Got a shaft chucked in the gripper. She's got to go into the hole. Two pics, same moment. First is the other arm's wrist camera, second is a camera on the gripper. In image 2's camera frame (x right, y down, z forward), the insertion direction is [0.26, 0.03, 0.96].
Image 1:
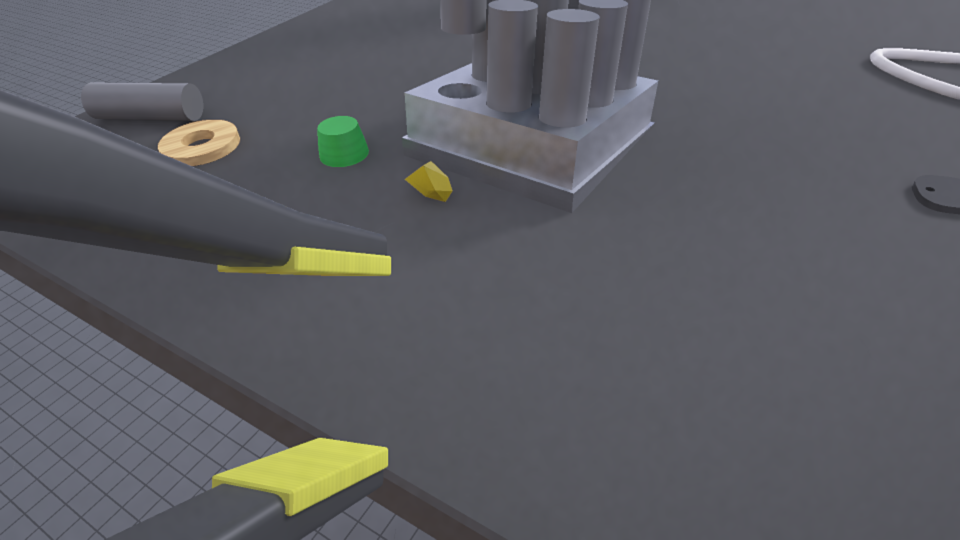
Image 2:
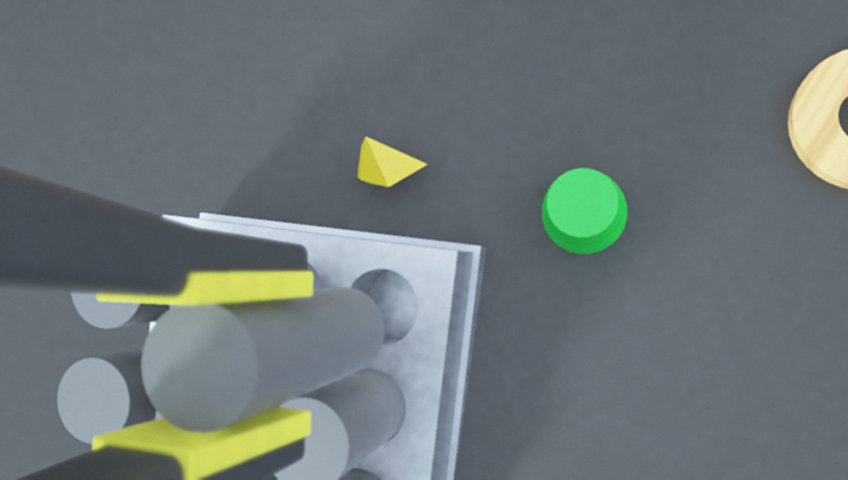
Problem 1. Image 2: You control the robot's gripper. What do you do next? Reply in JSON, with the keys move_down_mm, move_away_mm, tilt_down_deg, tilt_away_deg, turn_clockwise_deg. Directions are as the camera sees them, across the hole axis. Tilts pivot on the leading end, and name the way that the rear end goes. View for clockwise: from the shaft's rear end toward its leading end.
{"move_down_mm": -4.0, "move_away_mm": -1.0, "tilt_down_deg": 0, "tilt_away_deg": 0, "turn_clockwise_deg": 0}
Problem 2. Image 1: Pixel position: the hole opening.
(459, 90)
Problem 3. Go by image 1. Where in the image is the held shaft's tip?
(463, 28)
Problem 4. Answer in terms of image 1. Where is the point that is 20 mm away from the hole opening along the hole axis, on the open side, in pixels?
(459, 51)
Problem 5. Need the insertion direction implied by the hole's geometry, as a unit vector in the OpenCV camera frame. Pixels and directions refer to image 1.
[-0.01, 0.80, 0.60]
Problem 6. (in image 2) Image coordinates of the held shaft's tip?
(343, 329)
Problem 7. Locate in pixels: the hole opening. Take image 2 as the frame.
(381, 306)
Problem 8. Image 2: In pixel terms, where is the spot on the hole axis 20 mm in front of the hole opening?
(358, 311)
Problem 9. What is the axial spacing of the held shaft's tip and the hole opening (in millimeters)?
30.4
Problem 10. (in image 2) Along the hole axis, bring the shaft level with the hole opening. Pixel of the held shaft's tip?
(380, 320)
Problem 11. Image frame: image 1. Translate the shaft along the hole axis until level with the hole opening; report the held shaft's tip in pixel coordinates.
(463, 88)
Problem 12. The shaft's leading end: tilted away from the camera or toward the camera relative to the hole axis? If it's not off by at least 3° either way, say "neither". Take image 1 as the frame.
neither
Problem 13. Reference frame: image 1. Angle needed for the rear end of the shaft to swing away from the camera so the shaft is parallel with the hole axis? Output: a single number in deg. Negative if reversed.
0.0
